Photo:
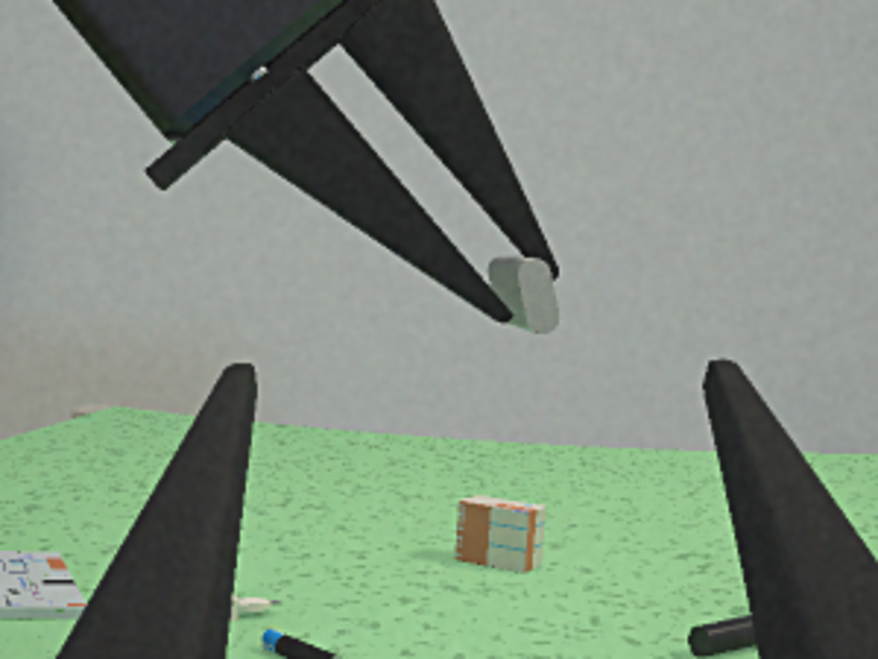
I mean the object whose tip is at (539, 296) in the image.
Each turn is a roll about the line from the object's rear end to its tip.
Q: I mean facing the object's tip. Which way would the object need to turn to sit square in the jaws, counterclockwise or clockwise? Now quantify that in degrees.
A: Counterclockwise, 28.8°
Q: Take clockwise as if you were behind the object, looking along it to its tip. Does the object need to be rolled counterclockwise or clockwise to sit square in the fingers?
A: Clockwise
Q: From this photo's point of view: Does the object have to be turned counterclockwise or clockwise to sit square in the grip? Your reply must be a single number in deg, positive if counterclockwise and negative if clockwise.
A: +28.8
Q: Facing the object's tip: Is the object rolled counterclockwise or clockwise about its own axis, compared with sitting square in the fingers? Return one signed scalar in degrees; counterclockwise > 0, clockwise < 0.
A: -28.8
